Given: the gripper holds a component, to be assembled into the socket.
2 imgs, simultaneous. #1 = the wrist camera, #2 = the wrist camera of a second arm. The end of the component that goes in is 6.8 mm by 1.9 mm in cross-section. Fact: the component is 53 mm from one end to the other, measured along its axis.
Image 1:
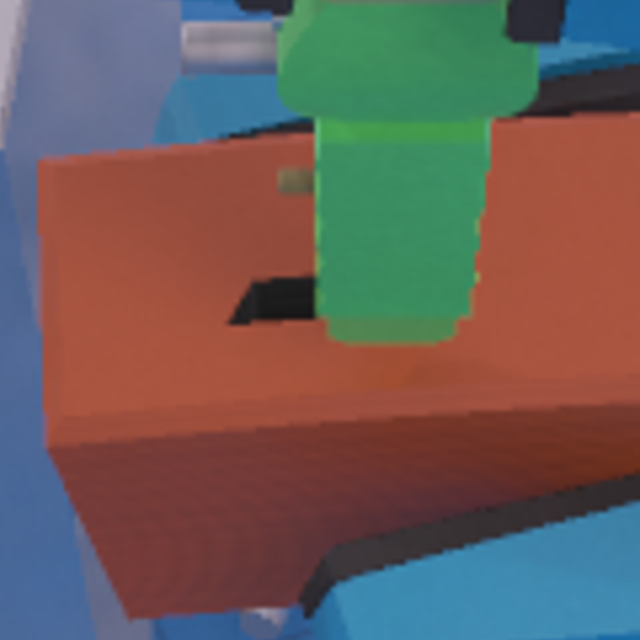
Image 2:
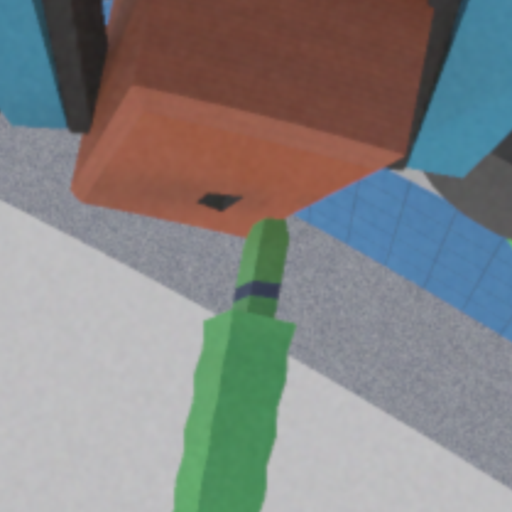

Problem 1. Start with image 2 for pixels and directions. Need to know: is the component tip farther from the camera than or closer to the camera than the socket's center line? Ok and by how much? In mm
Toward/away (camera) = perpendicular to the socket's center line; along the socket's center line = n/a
Closer, 4.2 mm
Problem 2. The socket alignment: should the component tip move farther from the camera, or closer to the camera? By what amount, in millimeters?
Farther, 4.2 mm
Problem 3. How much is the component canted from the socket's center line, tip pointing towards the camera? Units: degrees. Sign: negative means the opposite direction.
-3
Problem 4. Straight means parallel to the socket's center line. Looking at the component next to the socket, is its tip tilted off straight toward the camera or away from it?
Its tip is tilted off away from the camera.
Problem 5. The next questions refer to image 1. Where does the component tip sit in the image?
(390, 331)
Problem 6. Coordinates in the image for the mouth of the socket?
(297, 298)
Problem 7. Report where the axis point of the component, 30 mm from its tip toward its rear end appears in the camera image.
(404, 73)
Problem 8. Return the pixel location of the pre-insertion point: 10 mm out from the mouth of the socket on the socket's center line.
(284, 223)
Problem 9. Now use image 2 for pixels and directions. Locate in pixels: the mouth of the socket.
(217, 201)
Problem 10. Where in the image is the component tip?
(267, 223)
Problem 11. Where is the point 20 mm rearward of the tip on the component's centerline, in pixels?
(222, 469)
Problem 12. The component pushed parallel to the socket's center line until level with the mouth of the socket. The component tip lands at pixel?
(272, 200)
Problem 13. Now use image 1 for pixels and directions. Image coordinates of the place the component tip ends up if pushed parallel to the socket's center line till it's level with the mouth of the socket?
(392, 344)
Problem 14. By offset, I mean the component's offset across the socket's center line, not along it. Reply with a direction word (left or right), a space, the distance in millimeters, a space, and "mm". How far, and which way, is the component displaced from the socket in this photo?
right 4.8 mm
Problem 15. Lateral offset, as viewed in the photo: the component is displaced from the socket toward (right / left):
Right
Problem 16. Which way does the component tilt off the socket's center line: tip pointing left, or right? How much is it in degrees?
Left, 3 degrees
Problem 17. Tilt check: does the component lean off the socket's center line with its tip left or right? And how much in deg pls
Left, 3 degrees
